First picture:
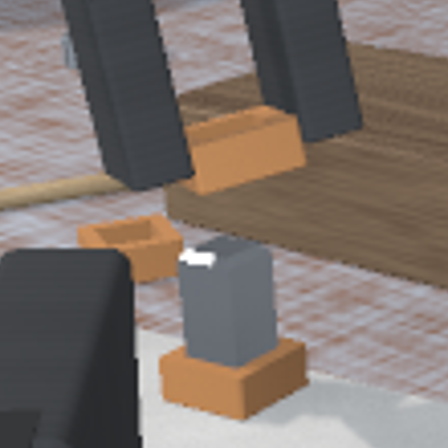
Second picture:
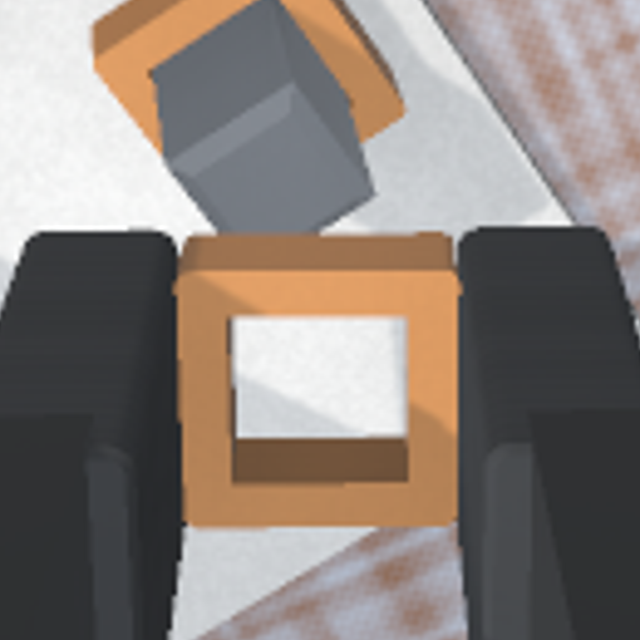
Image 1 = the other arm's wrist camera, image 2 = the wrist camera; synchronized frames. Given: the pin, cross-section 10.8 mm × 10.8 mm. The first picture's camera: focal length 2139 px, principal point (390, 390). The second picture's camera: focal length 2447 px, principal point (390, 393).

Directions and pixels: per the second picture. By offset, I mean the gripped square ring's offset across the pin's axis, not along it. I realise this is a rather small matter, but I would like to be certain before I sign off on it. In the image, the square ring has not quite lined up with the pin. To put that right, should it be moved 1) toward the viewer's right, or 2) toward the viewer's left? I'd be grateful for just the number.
2
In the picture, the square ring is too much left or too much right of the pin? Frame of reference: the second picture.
Too much right
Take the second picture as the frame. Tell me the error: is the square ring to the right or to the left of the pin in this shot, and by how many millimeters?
To the right, 0.7 millimeters
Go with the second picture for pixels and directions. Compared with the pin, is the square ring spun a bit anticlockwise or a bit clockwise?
clockwise
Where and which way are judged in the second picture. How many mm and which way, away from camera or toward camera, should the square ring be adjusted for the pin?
6.3 mm toward the camera.
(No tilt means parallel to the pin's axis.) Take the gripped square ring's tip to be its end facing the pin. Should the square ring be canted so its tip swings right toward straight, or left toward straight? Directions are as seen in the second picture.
Left
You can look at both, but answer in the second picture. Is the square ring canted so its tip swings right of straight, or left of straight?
Right
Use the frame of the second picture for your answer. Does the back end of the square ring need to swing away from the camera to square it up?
Yes
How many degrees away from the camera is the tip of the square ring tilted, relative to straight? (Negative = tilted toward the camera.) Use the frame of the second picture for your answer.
9°
